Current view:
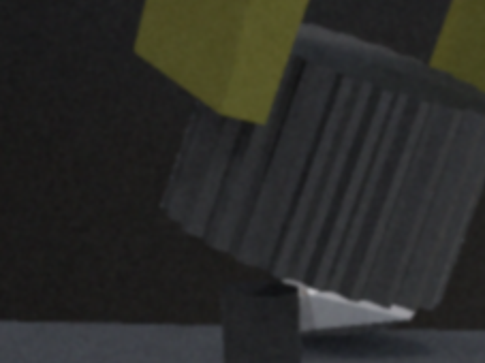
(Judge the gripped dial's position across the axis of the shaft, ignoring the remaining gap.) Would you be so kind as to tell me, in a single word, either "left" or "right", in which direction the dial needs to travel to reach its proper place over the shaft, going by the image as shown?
left
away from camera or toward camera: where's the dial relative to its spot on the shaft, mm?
toward camera, 6.6 mm
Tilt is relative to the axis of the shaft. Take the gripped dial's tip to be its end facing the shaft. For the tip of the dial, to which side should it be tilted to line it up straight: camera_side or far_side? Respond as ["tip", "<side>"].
["tip", "camera_side"]
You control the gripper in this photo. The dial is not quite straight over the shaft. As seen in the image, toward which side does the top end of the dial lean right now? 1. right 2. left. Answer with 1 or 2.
1
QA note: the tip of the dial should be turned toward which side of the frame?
Right
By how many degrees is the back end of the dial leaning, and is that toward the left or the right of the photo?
21°, toward the right.
